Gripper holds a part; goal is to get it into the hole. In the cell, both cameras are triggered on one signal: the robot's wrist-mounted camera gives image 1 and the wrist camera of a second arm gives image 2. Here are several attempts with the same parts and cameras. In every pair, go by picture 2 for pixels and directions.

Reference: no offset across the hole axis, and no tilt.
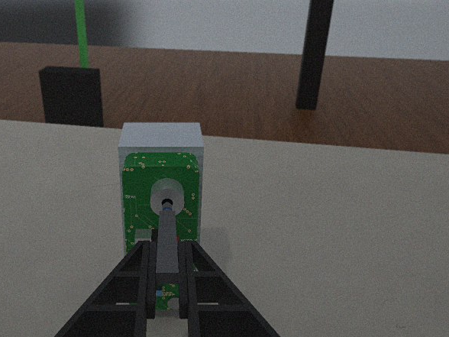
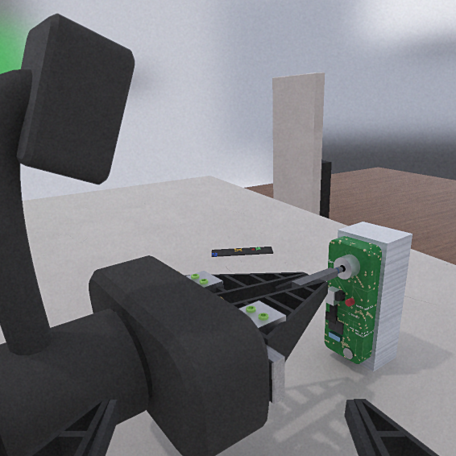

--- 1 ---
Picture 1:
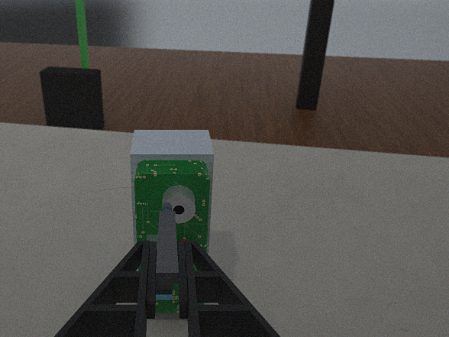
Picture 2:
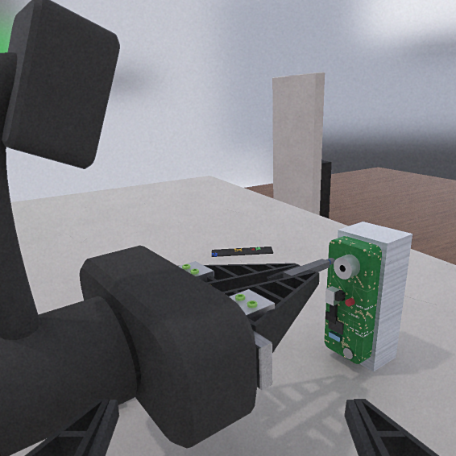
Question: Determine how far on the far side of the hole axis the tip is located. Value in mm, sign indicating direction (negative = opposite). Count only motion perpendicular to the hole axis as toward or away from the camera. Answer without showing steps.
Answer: +1.3
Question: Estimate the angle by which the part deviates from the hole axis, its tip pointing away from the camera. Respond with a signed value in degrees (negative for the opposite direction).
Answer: 0.0
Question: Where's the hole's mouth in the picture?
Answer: [342, 268]
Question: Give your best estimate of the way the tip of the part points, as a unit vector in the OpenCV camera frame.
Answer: [0.81, -0.27, 0.52]

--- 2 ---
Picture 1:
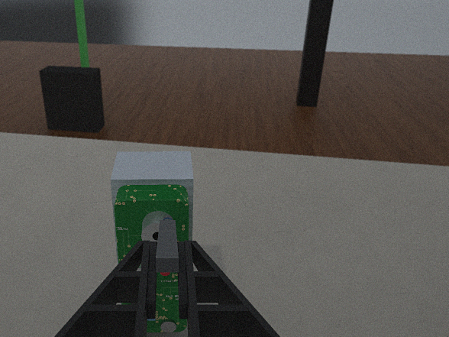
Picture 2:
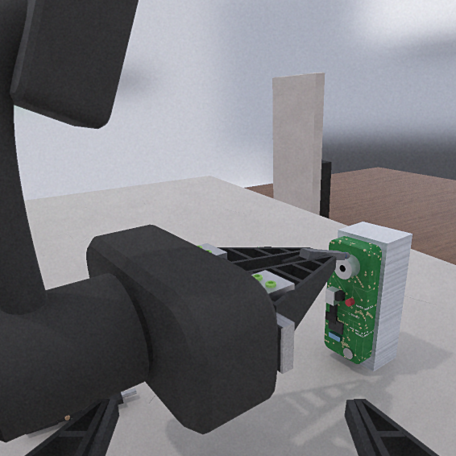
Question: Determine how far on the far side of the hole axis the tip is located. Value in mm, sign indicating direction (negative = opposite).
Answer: -8.1
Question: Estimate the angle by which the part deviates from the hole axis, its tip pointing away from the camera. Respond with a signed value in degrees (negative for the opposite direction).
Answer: +9.1
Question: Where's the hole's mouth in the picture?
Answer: [342, 268]
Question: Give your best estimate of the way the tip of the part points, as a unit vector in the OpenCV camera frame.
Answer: [0.79, 0.00, 0.61]
